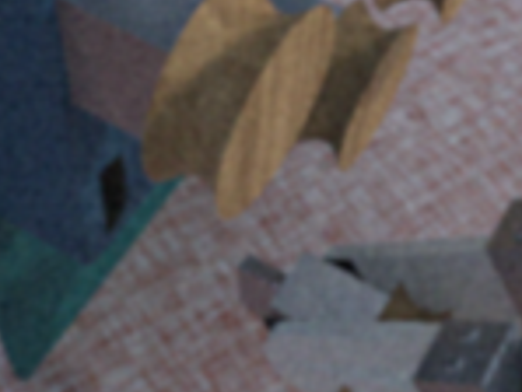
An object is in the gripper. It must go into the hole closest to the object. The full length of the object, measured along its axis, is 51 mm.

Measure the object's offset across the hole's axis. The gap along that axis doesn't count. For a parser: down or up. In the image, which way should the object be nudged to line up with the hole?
up
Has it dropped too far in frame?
Yes
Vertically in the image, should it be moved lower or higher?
Higher
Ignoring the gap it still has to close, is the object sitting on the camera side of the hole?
No
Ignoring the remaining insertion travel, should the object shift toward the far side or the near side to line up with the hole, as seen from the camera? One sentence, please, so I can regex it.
It should shift toward the near side.
